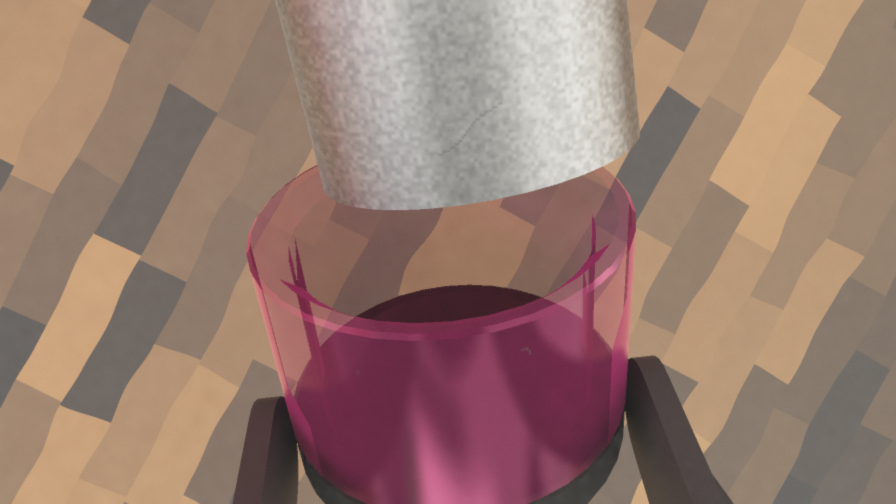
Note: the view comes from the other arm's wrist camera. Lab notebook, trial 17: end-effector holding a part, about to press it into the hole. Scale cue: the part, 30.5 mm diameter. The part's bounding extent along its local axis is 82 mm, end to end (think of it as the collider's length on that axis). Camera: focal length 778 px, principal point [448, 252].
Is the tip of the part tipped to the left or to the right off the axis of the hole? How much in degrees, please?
Right, 6°
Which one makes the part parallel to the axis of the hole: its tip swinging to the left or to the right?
Left
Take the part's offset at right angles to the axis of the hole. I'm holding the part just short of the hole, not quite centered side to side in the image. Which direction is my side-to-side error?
Rightward.
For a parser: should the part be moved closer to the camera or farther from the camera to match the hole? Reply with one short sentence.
It should be moved closer to the camera.
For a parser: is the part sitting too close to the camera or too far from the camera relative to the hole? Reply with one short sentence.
It is too far from the camera.
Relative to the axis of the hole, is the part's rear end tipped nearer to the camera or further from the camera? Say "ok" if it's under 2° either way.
Further
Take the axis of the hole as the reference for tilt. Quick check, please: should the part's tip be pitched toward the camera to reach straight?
No
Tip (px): [478, 153]
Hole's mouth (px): [439, 211]
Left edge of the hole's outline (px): [286, 225]
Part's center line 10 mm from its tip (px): [460, 48]
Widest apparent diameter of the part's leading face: 320 px
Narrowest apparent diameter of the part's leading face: 81 px
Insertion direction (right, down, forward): [0.08, 0.83, 0.55]
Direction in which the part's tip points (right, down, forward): [0.19, 0.91, 0.36]
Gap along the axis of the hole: 5.6 mm
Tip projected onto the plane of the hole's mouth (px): [482, 203]
